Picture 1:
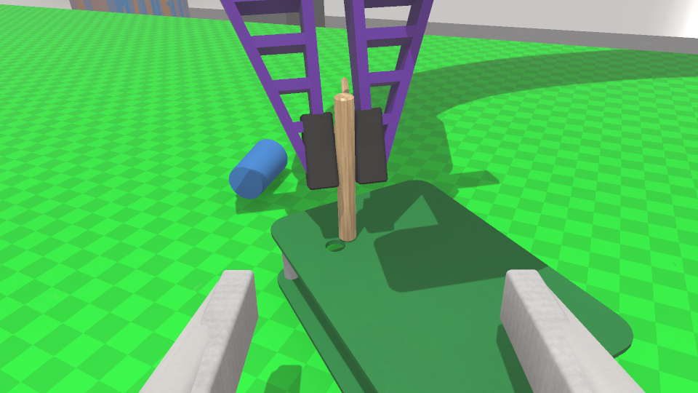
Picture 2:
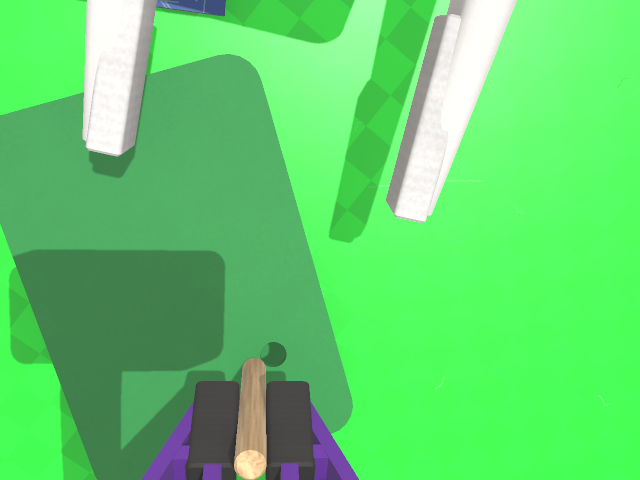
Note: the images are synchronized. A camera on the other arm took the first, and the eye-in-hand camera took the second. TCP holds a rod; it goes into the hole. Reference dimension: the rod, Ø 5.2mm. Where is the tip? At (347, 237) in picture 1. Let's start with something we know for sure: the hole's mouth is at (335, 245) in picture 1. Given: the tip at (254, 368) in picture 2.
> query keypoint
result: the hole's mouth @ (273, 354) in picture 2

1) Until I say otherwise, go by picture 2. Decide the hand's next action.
Move the rod 4.4 mm right and 3.0 mm to the near side. Then push it straight in.
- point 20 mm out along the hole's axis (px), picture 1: (332, 187)
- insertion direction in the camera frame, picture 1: [0.03, 0.86, 0.51]
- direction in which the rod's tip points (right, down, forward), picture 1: [0.02, 0.86, 0.51]
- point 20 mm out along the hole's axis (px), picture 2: (275, 389)
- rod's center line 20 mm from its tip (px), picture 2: (252, 404)
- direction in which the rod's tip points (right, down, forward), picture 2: [-0.08, -0.17, 0.98]
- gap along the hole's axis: 0.2 mm
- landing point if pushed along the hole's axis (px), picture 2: (254, 367)
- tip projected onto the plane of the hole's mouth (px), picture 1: (347, 237)
